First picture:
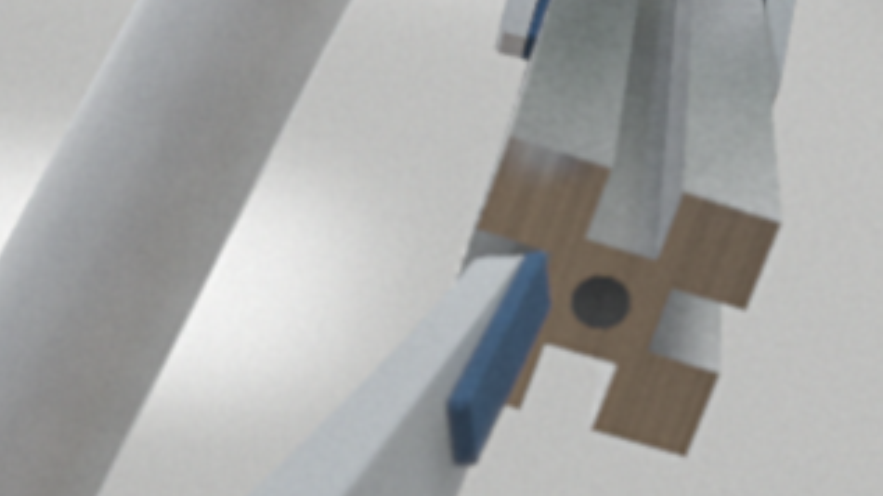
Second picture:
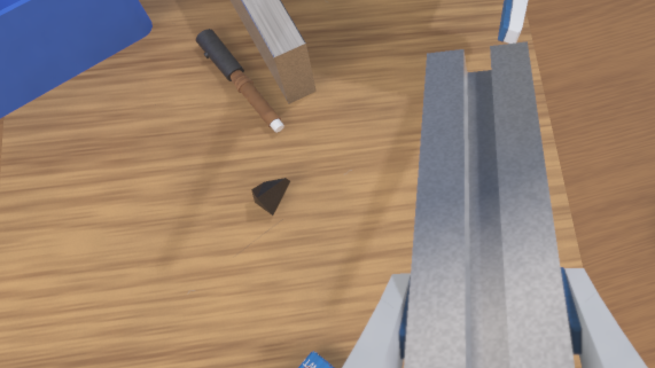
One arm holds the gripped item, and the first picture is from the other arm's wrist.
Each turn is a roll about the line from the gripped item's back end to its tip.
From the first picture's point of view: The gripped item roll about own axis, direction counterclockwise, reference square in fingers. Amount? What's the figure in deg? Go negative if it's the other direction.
-5
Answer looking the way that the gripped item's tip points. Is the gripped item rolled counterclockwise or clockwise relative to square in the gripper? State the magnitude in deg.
Counterclockwise, 5 degrees
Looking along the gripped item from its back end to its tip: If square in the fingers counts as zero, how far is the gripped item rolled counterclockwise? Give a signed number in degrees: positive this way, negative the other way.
5
